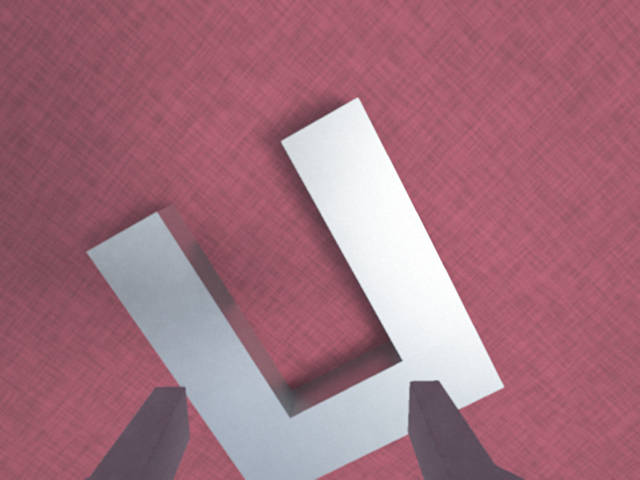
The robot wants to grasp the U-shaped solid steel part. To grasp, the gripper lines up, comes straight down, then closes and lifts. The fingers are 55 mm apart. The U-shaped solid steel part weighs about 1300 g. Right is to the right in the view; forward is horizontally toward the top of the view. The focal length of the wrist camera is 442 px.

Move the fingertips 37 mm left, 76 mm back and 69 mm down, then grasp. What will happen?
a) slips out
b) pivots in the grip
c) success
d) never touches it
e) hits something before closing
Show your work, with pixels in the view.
Open fingertips: [156, 474] and [283, 470]
Their height above the table: 6 mm
Way in: a finger hits the U-shaped solid steel part at [298, 478].
Answer: e
